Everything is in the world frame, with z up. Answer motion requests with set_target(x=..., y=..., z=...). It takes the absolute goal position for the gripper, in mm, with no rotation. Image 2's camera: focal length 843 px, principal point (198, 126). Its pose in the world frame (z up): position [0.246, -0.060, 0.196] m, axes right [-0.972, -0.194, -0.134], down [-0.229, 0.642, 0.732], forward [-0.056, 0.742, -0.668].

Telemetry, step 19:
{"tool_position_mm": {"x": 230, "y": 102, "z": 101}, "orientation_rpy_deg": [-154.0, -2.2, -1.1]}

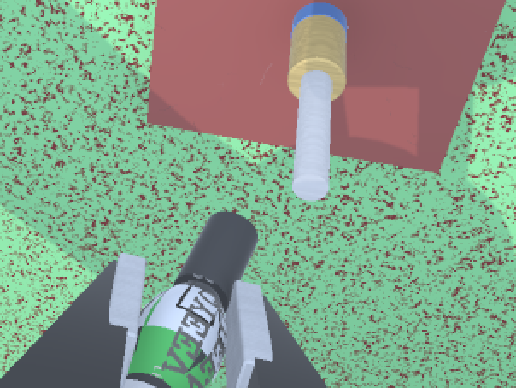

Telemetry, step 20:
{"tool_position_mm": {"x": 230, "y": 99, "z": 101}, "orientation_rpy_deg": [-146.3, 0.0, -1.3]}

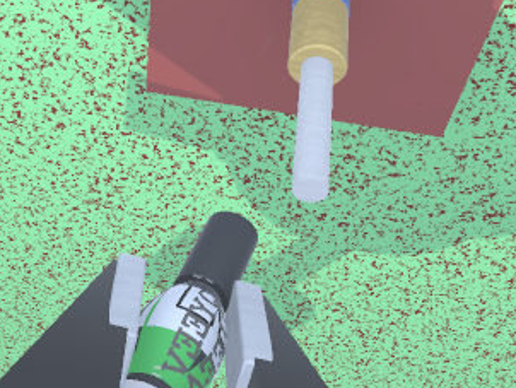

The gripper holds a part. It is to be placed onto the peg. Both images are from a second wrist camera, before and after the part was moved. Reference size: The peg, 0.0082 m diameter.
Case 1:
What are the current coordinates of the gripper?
{"x": 230, "y": 99, "z": 101}
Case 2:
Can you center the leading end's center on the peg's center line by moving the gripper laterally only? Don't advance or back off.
set_target(x=216, y=83, z=101)
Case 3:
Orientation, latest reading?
[-146.3, 0.0, -1.3]
